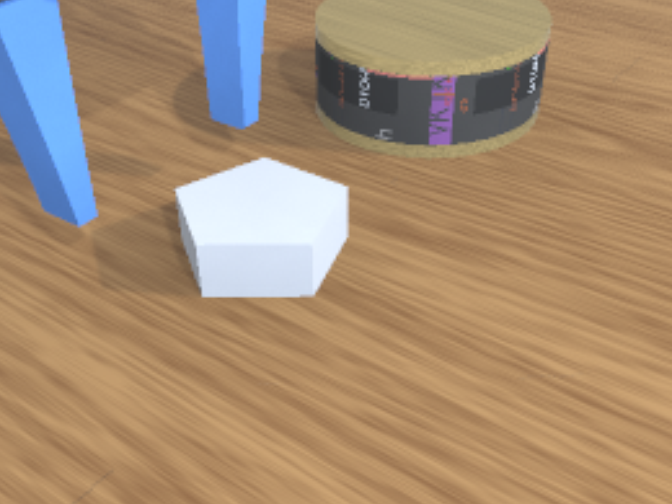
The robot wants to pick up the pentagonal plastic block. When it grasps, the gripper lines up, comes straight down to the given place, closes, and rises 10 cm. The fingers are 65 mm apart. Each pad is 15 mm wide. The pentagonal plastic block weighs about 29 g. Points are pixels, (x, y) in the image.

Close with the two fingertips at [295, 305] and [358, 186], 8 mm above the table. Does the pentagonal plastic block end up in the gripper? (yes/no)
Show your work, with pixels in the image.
Way in: clear.
The fingers overlap it by 10 mm from their tips.
Width at the pads: 36 mm
Once gripped, the pads press on it about 20° from head-on.
Weight: about 29 g
Center of mass: [260, 228], 20 mm horizontally from the middle of where it's gripped
The pads can hold that.
Answer: yes
